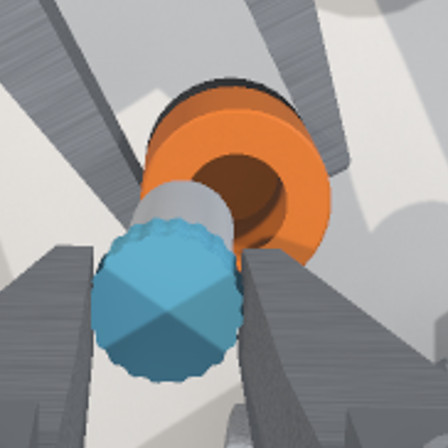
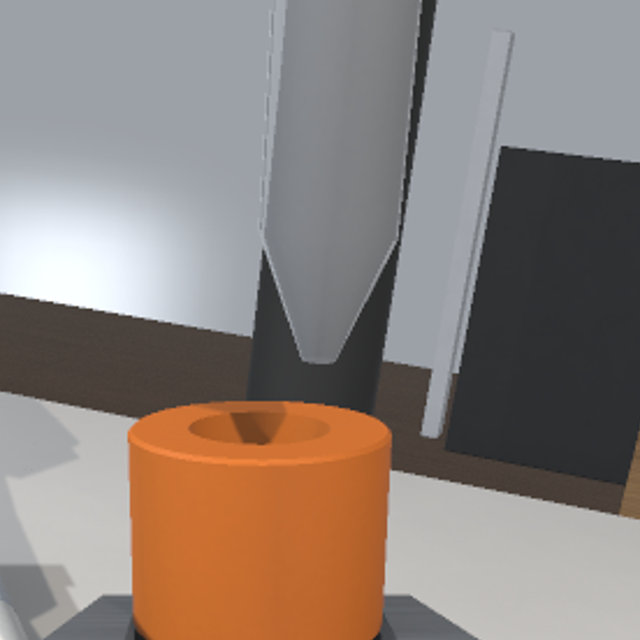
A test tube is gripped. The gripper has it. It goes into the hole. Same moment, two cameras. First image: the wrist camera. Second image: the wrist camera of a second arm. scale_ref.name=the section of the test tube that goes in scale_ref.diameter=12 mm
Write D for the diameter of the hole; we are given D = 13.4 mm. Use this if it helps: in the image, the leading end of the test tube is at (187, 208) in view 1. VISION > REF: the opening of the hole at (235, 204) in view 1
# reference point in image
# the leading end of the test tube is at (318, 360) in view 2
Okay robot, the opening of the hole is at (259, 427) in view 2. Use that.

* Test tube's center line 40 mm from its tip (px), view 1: (165, 306)
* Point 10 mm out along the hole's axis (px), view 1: (238, 224)
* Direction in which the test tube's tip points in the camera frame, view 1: [0.11, -0.31, 0.95]
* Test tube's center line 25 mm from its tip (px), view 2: (342, 52)
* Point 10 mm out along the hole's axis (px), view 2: (260, 319)
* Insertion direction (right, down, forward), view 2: [0.00, 0.93, 0.38]
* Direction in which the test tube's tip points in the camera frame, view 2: [-0.05, 0.91, 0.40]
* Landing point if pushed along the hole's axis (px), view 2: (316, 437)
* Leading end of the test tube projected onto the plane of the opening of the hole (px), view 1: (186, 195)
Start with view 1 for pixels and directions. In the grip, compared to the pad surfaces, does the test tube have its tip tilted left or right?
Right
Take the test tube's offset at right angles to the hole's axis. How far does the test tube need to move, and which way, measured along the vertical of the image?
1.1 mm toward the bottom
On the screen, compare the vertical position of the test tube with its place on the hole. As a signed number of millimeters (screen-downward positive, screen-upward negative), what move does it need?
+1.1 mm
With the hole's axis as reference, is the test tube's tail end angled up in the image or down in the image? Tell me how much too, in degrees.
0°
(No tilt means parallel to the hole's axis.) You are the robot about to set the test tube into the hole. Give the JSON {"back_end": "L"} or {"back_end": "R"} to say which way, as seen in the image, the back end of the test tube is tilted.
{"back_end": "L"}
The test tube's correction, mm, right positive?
6.3 mm
